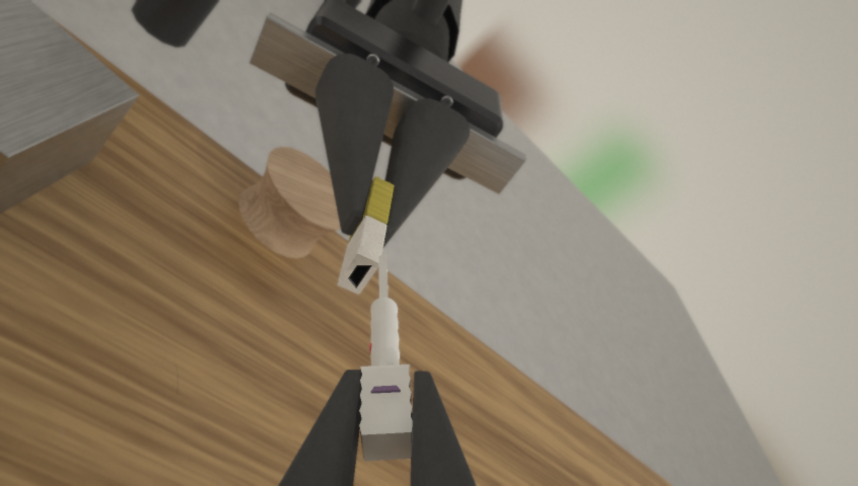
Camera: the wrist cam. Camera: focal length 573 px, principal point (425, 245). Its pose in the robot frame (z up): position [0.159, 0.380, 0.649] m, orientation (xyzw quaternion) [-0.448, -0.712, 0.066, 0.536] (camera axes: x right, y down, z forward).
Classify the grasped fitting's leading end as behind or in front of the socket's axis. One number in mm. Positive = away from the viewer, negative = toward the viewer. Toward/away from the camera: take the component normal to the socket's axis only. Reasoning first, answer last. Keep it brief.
Tip at (383, 262), socket at (358, 274)
Gap along the axis ≈ 2.9 mm
Pushed straight in, it lands at (384, 255)
Its miss has a component of 23.6 px toward the viewer
Scale that way ≈ 2.77 px/mm
Offset = 23.6 / 2.77 = 8.5 mm
Answer: -8.5
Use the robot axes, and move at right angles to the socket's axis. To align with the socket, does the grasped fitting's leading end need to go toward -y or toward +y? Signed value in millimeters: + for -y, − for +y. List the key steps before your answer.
Move to the right ≈ -5.9 mm, along [0.02, 0.84, 0.54]
Move away from the viewer ≈ 8.5 mm, along [-0.08, 0.54, -0.84]
y: -5.9 × 0.84 + 8.5 × 0.54 = -0.4 mm
Answer: 0.4
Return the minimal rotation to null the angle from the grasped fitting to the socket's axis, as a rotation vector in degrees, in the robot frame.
[-1, 2, -8]
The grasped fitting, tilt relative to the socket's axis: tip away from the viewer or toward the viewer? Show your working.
If it were straight, the grasped fitting would be seen about 41° from end-on
It's seen about 44° from end-on
Its tail end leans 44 - 41 = 3° away from the viewer, so its tip points toward the viewer
Answer: toward
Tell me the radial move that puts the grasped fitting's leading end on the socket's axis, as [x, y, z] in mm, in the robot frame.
[-0.7, -0.3, -10.3]
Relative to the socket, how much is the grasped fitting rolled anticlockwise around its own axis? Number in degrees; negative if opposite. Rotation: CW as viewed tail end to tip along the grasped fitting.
28
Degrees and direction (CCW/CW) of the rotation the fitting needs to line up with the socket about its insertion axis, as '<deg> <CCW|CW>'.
28 CW
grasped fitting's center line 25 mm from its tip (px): (384, 337)
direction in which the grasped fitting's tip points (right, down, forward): [-0.07, -0.67, 0.74]
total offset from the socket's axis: 10.4 mm
